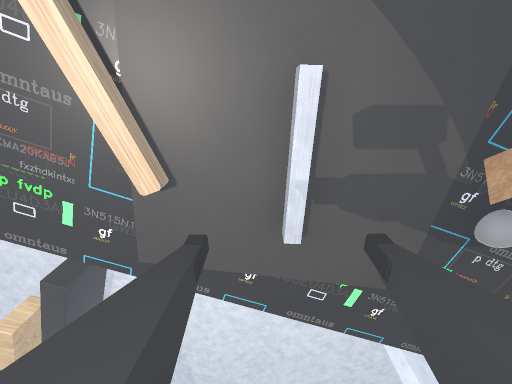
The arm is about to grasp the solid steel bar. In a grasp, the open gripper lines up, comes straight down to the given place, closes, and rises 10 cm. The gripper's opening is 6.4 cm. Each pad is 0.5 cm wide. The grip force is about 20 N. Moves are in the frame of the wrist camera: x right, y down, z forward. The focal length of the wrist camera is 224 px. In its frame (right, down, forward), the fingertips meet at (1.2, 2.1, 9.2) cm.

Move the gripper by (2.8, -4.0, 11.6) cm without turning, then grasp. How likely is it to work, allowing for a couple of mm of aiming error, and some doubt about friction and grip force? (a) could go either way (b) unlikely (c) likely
a

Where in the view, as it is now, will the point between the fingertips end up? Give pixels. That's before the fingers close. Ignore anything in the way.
(299, 170)

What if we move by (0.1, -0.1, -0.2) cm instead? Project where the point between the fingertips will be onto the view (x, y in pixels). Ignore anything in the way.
(288, 242)

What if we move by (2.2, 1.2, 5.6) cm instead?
(307, 240)

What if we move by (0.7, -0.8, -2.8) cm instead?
(324, 236)
